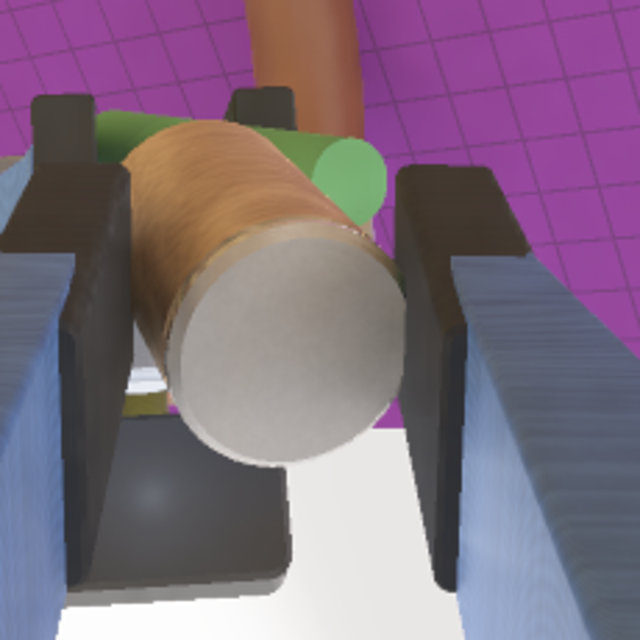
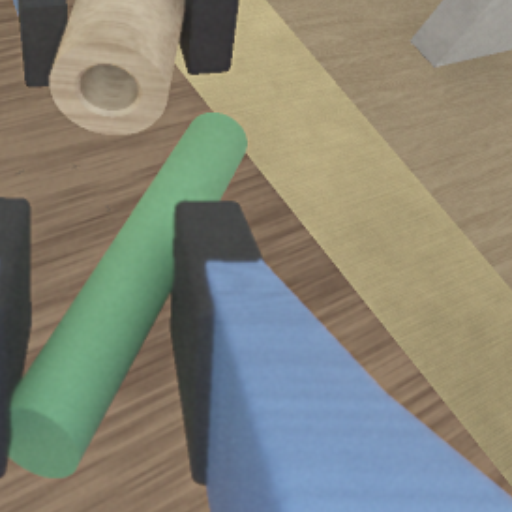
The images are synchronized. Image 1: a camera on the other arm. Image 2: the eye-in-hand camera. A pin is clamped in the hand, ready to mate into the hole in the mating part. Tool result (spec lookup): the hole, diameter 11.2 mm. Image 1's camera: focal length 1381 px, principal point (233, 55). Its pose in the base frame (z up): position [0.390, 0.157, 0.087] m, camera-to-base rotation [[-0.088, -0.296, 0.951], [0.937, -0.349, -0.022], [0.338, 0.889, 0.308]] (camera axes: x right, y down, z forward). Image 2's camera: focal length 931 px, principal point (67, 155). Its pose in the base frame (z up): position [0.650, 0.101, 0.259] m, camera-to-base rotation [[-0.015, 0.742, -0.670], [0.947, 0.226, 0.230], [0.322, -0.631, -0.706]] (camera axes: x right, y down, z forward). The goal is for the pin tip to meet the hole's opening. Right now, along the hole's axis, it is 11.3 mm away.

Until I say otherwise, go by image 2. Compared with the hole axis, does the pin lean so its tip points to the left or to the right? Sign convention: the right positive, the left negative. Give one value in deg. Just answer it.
14
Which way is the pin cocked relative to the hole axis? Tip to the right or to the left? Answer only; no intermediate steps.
Right
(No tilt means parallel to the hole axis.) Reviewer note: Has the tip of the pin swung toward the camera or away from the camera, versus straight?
The tip has swung 10° away from the camera.
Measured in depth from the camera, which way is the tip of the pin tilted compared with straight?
Away from the camera
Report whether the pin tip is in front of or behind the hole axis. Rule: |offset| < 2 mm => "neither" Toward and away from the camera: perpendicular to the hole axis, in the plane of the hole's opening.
In front
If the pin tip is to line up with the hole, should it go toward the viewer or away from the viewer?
Away
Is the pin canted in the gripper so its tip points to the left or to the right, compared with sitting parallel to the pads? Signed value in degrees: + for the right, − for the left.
22
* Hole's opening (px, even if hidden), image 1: (201, 220)
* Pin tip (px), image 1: (350, 182)
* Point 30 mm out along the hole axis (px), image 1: (143, 140)
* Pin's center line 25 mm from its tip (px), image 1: (249, 165)
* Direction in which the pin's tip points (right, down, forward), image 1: [0.47, 0.01, -0.88]
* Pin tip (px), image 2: (217, 139)
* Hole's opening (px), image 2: (107, 90)
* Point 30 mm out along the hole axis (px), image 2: (77, 207)
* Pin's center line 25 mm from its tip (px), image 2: (170, 217)
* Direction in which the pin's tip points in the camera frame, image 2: [0.41, -0.49, 0.77]
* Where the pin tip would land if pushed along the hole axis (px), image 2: (222, 97)
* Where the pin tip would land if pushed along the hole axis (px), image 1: (385, 214)
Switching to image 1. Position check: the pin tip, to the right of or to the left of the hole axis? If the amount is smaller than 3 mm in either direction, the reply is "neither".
Right
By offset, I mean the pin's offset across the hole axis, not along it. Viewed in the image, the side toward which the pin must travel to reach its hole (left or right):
Left
